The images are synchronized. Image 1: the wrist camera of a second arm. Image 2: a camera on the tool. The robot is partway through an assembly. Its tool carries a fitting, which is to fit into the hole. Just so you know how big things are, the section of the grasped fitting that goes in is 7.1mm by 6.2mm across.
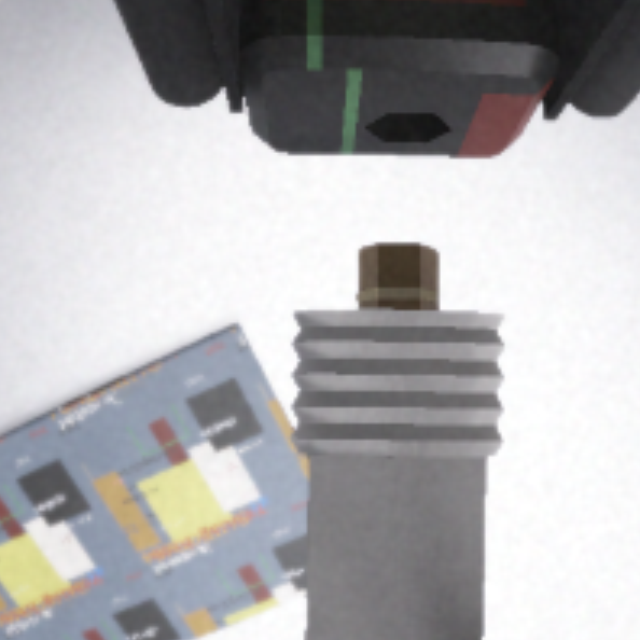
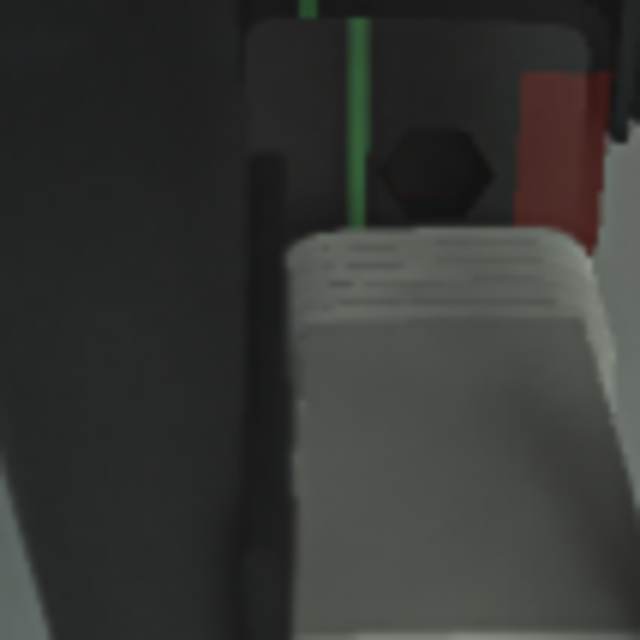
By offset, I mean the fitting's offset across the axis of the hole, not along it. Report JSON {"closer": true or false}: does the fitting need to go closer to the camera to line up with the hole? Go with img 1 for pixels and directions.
{"closer": true}

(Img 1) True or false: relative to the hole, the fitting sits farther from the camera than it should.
True

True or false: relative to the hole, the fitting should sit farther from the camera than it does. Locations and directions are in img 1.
False

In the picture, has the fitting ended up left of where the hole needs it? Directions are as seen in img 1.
Yes

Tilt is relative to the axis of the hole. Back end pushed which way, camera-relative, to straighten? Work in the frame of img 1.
Toward the camera.

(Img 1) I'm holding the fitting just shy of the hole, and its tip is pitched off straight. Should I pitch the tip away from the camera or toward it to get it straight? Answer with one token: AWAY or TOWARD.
AWAY
